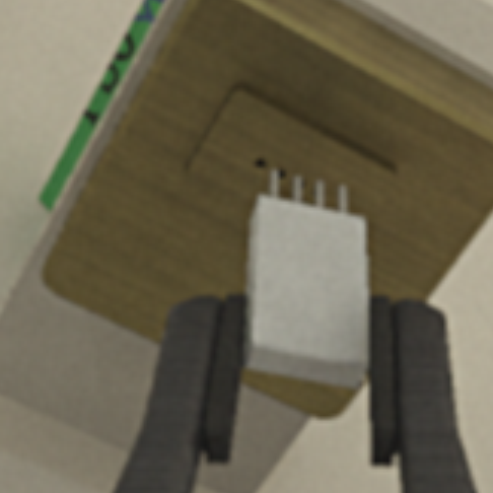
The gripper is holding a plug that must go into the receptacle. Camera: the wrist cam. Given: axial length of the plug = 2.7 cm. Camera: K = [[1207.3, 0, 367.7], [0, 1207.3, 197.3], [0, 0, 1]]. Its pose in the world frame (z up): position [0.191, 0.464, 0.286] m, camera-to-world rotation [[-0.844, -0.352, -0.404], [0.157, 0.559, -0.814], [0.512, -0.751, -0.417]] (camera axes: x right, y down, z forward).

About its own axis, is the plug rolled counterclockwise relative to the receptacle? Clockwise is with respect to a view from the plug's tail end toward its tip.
Yes
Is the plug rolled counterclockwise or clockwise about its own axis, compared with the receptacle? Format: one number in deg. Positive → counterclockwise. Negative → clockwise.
13
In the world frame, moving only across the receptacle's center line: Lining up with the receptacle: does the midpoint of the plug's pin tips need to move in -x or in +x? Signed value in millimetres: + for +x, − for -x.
0
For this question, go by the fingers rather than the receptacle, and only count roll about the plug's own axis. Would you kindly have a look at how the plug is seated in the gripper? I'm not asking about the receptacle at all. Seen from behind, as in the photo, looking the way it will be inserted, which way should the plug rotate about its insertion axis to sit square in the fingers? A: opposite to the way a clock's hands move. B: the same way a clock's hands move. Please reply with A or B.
A
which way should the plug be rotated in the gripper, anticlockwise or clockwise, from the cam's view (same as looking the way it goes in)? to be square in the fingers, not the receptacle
anticlockwise
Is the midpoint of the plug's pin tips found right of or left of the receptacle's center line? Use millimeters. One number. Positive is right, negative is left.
2
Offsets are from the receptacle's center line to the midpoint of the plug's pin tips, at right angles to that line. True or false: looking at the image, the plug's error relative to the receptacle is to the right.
True
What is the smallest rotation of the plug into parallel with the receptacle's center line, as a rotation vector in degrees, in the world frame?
[8, -2, -8]
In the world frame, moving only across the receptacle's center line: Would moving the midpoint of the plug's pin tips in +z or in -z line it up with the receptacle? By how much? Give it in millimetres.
-z, 5 mm
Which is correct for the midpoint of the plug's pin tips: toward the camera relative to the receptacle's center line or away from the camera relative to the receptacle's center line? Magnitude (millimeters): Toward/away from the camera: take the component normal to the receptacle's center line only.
Toward, 5 mm
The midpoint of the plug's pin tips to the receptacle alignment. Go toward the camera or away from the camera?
Away
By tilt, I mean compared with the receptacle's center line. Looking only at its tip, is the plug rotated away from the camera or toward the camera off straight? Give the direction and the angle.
Toward the camera, 11°
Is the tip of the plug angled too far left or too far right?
Too far left
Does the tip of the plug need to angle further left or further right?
Further right
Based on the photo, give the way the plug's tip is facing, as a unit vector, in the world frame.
[-0.05, -0.99, 0.15]
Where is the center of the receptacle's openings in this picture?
[289, 180]
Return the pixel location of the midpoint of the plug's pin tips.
[308, 182]
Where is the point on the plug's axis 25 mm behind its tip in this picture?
[306, 354]
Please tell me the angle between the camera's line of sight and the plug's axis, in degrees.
39°
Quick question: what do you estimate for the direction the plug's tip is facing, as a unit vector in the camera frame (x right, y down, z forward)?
[-0.03, -0.64, 0.76]
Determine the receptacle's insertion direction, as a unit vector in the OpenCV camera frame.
[0.02, -0.48, 0.88]
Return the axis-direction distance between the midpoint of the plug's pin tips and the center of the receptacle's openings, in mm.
8 mm
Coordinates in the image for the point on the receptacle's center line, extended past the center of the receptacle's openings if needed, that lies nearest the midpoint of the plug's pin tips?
[284, 215]
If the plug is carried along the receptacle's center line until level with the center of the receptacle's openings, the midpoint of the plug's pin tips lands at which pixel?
[312, 147]
